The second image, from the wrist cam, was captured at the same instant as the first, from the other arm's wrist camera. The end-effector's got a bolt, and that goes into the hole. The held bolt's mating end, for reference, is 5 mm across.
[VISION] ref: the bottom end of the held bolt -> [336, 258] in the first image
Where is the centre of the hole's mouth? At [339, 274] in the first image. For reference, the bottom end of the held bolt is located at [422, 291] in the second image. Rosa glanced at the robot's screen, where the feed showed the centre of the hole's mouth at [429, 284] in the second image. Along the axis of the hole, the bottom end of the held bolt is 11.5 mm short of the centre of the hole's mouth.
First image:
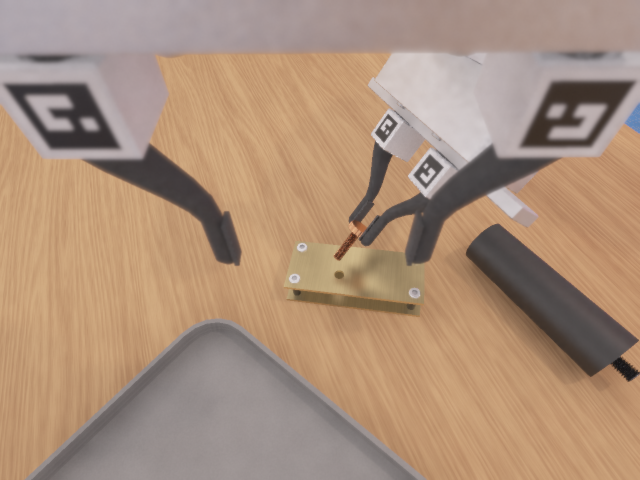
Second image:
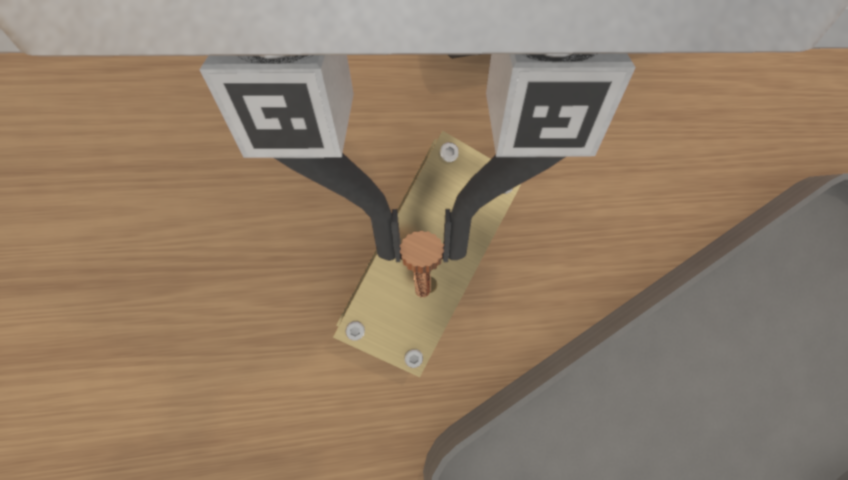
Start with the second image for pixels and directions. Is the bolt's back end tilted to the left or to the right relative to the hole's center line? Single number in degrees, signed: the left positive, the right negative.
7
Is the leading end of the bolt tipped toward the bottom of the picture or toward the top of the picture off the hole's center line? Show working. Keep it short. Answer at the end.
Leading end at [422, 291]
20 mm back along its center line: [421, 256]
If it were straight, that would be at [433, 305]
The difference has a component of 46.7 px toward the top of the picture
At about 3.62 px/mm, that's 46.7 / 3.62 = 12.9 mm
Its back end leans asin(12.9 / 20) = 40° that way, so its leading end points toward the bottom of the picture
Answer: down
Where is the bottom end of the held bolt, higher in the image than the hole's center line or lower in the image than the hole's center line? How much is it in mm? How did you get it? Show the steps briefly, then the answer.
Leading end at [422, 291], hole at [429, 284]
Gap along the axis ≈ 11.5 mm
Pushed straight in, it lands at [417, 284]
Its miss has a component of 0.5 px toward the top of the picture
Scale that way ≈ 2.82 px/mm
Offset = 0.5 / 2.82 = 0.2 mm
Answer: higher, 0.2 mm
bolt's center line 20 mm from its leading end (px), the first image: [356, 232]
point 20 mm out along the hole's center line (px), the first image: [338, 254]
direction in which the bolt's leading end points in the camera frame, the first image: [-0.54, 0.73, 0.42]
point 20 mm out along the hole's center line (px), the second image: [440, 296]
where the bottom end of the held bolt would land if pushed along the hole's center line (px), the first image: [337, 269]
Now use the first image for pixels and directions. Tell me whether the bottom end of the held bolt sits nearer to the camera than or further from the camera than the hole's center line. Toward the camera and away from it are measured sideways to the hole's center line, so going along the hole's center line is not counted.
further
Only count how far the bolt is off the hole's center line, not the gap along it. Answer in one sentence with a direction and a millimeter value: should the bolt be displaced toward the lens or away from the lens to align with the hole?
It should be displaced 3.9 mm toward the lens.
